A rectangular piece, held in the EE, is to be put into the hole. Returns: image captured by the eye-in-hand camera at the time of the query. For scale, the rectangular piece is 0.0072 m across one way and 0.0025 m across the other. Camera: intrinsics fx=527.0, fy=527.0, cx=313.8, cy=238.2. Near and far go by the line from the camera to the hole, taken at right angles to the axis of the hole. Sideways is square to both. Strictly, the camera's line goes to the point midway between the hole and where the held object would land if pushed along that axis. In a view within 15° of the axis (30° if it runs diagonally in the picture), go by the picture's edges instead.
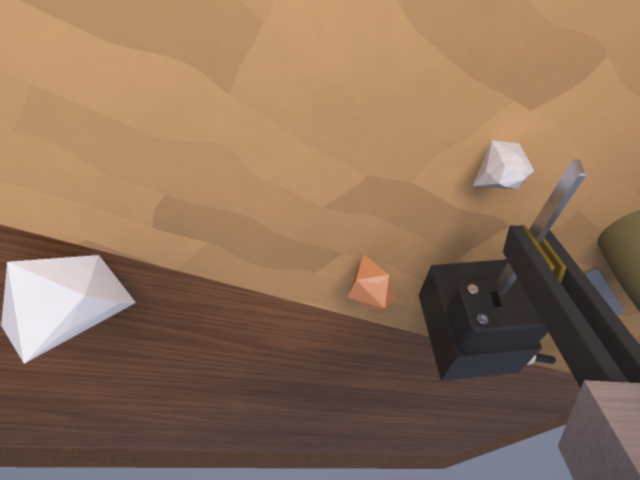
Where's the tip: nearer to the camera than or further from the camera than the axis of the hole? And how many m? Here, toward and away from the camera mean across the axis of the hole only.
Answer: 0.0016 m further
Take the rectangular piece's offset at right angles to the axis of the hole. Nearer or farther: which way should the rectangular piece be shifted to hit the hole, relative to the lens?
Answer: Nearer
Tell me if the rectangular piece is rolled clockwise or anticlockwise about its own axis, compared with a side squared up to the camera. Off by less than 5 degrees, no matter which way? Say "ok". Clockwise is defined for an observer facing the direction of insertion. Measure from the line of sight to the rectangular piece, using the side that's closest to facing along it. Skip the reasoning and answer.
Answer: anticlockwise
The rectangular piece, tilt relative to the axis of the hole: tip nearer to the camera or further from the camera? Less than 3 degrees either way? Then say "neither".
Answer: neither
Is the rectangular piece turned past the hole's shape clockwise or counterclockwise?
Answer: clockwise
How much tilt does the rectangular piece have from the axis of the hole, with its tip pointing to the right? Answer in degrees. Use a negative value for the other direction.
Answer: 0
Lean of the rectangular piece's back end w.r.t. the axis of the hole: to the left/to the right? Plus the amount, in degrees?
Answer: 0 degrees
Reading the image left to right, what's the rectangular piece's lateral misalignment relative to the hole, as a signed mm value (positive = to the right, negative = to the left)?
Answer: -0.9 mm
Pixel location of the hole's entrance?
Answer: (496, 298)
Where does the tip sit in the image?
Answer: (500, 288)
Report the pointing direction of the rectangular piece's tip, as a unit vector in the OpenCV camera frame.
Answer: [-0.04, 0.57, 0.82]
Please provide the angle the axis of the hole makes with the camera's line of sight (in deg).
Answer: 35
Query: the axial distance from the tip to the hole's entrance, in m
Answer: 0.0063
